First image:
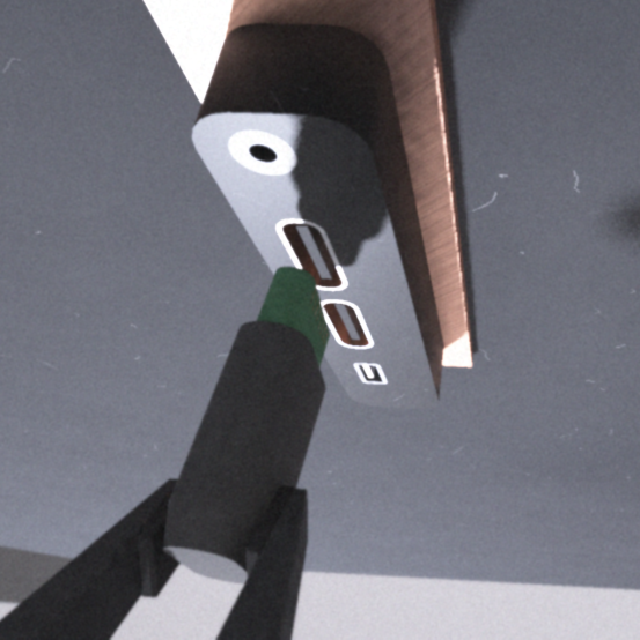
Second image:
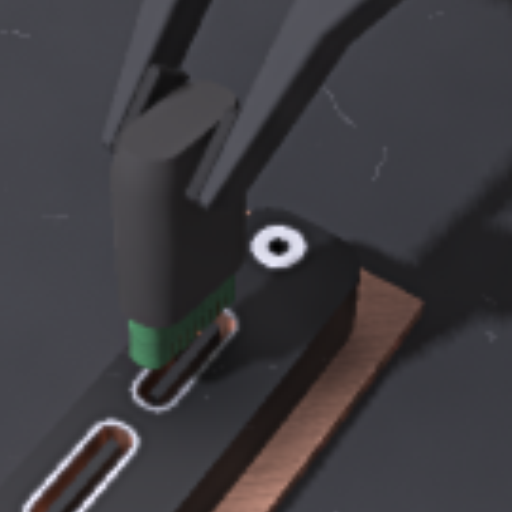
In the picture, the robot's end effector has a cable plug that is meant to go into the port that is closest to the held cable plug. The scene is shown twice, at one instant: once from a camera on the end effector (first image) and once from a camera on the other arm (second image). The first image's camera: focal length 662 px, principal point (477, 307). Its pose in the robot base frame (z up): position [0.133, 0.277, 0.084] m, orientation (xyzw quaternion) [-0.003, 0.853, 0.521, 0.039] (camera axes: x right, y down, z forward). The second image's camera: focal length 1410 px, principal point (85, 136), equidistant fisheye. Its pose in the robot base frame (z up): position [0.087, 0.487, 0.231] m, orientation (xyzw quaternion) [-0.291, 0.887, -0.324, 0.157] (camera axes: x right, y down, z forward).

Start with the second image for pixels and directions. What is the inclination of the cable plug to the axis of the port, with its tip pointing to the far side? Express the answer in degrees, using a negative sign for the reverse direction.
-8
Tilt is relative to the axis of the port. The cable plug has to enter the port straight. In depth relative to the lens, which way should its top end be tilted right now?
Toward the lens
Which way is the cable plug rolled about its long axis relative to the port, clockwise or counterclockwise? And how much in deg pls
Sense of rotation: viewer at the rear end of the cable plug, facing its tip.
Clockwise, 4 degrees
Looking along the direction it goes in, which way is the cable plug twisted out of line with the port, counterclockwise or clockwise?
It's twisted 4° clockwise out of line.
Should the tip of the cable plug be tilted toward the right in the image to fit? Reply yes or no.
yes
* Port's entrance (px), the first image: (314, 257)
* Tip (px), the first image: (304, 304)
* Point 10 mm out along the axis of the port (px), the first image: (304, 305)
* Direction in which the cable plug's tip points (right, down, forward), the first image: [0.14, -0.82, 0.56]
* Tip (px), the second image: (184, 326)
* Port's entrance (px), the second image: (185, 356)
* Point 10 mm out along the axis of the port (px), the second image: (183, 325)
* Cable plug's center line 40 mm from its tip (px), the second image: (179, 148)
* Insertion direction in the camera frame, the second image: [0.09, 0.67, 0.74]
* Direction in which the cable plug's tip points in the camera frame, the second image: [0.06, 0.76, 0.64]
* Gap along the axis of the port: 9.9 mm
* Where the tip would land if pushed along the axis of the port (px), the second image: (185, 357)
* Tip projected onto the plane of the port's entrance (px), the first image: (314, 257)
